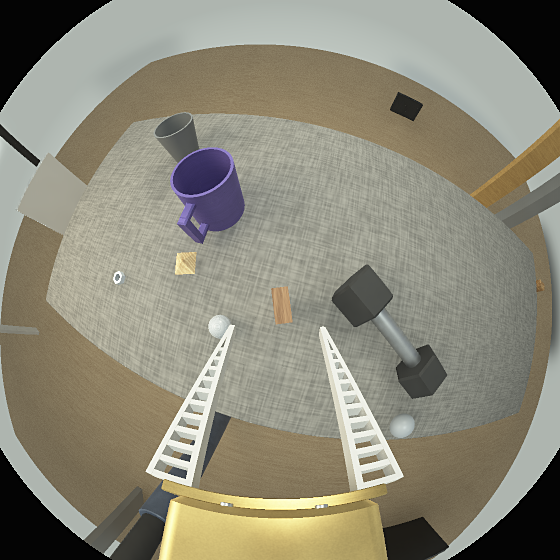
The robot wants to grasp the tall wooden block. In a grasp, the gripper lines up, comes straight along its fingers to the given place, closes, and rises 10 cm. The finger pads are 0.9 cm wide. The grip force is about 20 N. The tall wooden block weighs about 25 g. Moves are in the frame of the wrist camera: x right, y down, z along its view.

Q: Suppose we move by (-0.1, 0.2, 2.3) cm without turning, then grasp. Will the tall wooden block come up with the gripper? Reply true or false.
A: false
